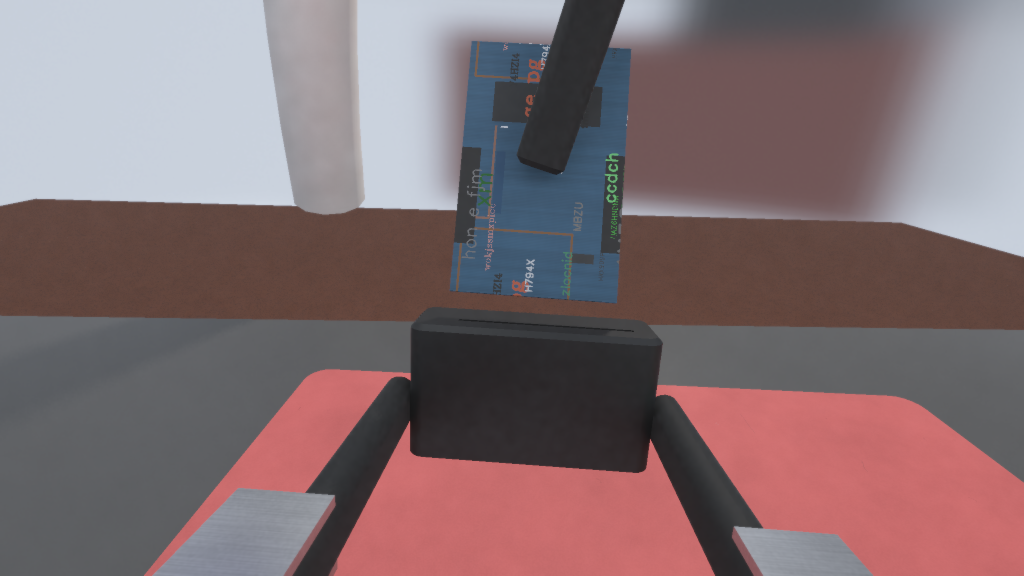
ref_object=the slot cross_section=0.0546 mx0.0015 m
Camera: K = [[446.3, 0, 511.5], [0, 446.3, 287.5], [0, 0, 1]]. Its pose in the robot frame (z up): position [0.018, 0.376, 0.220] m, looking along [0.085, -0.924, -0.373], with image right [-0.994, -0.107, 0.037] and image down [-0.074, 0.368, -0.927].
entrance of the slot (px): (545, 325)
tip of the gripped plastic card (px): (532, 297)
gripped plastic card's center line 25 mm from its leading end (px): (538, 221)
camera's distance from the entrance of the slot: 14.0 cm
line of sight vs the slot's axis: 73°
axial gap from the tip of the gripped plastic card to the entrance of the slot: 7 mm
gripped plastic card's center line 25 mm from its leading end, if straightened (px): (537, 219)
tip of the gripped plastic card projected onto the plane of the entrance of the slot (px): (531, 318)
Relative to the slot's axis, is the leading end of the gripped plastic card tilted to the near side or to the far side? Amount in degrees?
17° to the near side
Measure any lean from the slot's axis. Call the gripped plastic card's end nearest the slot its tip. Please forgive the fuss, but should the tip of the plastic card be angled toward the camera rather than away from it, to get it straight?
No
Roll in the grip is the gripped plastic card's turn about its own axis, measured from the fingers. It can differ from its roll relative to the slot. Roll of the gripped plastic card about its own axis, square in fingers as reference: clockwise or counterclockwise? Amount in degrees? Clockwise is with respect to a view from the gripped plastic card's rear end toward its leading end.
0°
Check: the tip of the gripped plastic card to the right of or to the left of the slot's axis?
left
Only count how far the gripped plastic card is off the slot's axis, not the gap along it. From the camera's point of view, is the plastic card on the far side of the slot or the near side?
The far side
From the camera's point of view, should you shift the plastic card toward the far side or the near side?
The near side
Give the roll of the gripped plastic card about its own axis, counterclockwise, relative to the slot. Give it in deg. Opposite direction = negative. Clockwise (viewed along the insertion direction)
-1
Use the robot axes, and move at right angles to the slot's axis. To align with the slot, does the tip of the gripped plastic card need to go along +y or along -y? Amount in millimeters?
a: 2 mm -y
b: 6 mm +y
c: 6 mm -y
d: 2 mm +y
b
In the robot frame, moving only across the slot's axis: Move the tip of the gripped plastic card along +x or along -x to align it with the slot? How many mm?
5 mm -x
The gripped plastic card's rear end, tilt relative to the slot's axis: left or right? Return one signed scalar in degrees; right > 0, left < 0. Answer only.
0
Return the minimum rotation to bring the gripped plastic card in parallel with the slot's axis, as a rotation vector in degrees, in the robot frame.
[-17, 0, 0]
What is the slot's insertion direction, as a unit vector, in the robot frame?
[0.00, 0.17, -0.99]
